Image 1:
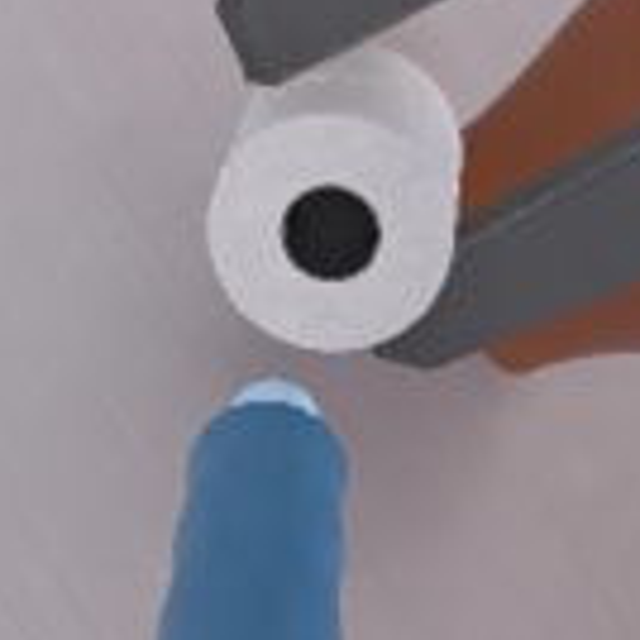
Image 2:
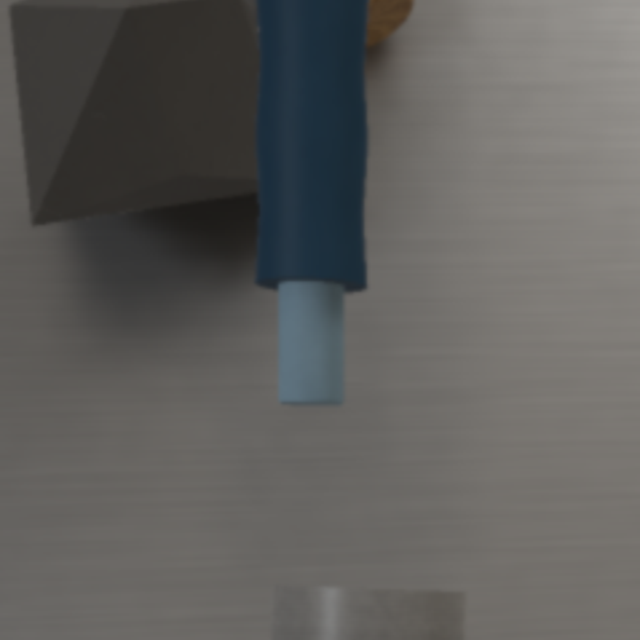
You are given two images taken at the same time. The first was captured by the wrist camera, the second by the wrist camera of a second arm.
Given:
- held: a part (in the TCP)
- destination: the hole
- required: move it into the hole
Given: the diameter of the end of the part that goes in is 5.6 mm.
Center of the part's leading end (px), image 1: [273, 421]
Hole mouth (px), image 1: [330, 233]
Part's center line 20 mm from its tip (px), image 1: [261, 536]
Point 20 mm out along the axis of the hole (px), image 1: [310, 320]
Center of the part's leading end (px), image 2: [311, 403]
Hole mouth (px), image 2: [370, 589]
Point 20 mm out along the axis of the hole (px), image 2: [377, 348]
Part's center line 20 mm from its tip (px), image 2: [312, 169]
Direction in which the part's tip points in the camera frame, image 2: [-0.01, 1.00, 0.06]
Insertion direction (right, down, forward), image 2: [-0.03, 1.00, 0.02]
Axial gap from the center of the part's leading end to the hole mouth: 15.8 mm
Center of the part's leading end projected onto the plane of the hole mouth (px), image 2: [305, 587]
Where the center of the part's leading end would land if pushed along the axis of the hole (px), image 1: [292, 346]
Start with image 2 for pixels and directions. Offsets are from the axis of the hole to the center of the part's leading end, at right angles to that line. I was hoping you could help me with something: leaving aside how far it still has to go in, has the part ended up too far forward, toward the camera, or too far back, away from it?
back
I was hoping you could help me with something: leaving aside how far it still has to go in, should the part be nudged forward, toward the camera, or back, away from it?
forward
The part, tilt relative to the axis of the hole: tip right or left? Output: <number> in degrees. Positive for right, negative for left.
1
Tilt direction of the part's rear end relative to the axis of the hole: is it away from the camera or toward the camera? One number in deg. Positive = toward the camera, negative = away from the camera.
2
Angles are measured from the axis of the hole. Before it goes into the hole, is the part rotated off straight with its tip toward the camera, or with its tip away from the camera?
It's rotated with its tip away from the camera.
